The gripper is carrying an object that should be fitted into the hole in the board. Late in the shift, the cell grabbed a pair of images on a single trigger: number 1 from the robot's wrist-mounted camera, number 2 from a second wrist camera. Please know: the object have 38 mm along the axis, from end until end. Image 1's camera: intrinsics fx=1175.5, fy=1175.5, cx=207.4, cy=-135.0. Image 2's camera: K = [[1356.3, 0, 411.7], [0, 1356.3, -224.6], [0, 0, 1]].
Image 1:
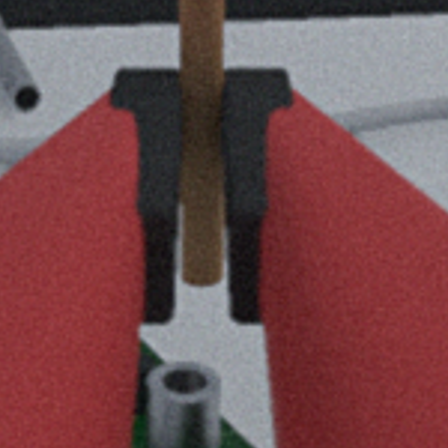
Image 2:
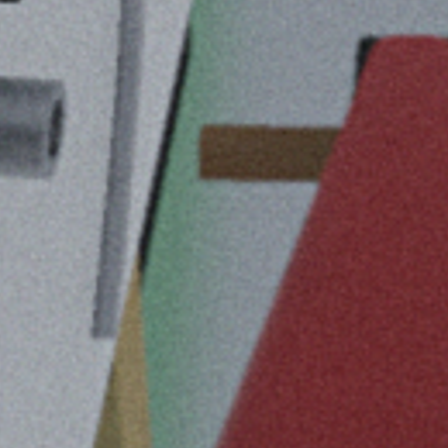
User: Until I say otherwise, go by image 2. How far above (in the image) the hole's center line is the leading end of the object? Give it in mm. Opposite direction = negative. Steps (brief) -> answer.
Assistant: Tip at (201, 152), hole at (55, 129)
Gap along the axis ≈ 11.9 mm
Pushed straight in, it lands at (55, 144)
Its miss has a component of 14.9 px toward the bottom of the picture
Scale that way ≈ 12.81 px/mm
Offset = 14.9 / 12.81 = 1.2 mm
=> -1.2
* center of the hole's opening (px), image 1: (184, 381)
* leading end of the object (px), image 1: (201, 277)
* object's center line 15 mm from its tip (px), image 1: (201, 140)
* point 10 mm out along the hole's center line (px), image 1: (188, 293)
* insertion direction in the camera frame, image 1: [-0.04, 0.99, 0.13]
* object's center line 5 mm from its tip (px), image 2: (262, 153)
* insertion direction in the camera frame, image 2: [-1.00, -0.06, -0.02]
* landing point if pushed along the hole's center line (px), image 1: (197, 381)
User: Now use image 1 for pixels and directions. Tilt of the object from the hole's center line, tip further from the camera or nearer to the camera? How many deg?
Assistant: 0°
